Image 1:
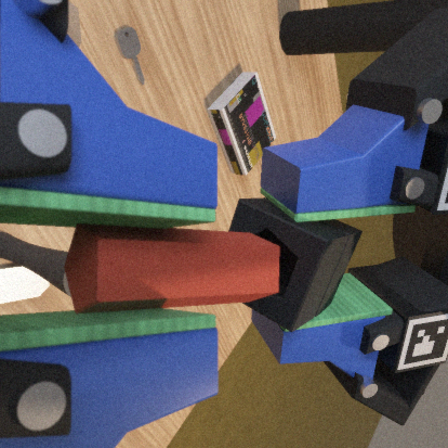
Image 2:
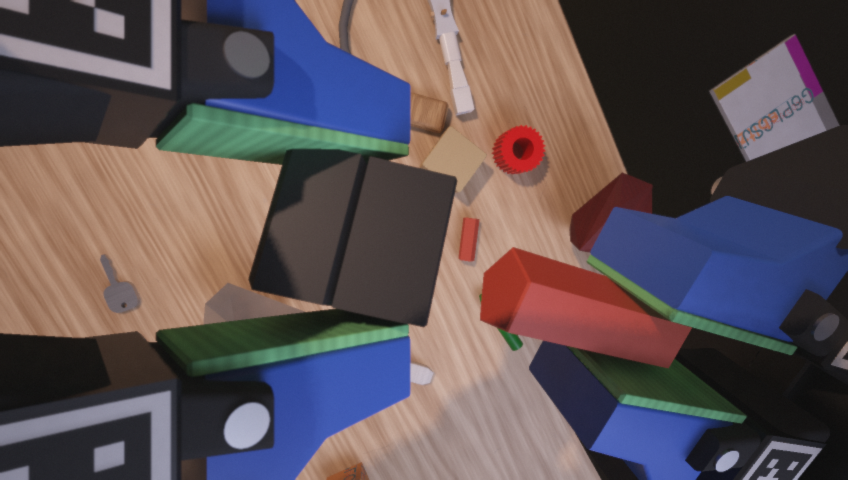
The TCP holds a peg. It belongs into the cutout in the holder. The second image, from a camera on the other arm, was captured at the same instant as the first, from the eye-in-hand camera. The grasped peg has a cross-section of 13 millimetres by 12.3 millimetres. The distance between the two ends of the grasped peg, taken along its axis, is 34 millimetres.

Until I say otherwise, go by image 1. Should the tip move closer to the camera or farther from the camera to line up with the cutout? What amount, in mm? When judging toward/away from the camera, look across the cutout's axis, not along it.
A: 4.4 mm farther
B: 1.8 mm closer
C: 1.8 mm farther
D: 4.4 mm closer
A
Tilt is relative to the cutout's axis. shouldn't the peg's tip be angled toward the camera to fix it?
no
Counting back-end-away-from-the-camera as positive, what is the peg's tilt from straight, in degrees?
14 degrees
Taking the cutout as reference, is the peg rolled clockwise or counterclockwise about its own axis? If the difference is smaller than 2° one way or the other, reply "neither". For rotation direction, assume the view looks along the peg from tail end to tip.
Counterclockwise
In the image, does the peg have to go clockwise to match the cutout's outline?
Yes.
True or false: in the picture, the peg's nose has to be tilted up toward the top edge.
True
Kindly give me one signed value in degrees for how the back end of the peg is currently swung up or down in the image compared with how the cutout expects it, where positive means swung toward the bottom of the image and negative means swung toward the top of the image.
-12°
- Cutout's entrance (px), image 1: [264, 264]
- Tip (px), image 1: [258, 268]
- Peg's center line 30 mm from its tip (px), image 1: [106, 268]
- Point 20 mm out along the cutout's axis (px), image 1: [210, 281]
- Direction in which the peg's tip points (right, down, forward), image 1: [0.76, 0.01, 0.64]
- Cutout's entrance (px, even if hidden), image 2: [434, 260]
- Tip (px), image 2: [500, 289]
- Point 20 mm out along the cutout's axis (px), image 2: [555, 287]
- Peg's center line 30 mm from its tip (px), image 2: [641, 327]
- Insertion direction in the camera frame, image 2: [-0.97, -0.22, -0.04]
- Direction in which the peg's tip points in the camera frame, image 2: [-0.90, -0.26, -0.36]
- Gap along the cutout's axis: 10.4 mm
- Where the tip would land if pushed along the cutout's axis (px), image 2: [433, 274]
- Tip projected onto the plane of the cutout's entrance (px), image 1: [282, 260]
